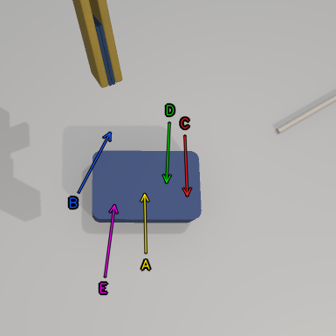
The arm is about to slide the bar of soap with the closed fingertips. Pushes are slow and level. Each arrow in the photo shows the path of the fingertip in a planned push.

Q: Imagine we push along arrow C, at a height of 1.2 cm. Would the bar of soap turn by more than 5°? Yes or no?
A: Yes
